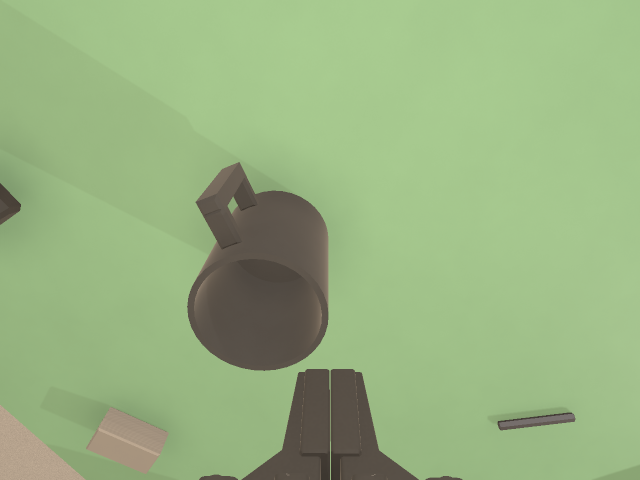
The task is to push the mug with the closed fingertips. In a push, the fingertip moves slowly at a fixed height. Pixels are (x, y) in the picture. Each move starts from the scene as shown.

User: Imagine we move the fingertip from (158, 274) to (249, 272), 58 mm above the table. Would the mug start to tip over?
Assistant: No

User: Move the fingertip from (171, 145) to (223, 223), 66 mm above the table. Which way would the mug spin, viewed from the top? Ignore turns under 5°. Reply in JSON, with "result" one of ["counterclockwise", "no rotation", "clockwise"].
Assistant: {"result": "no rotation"}
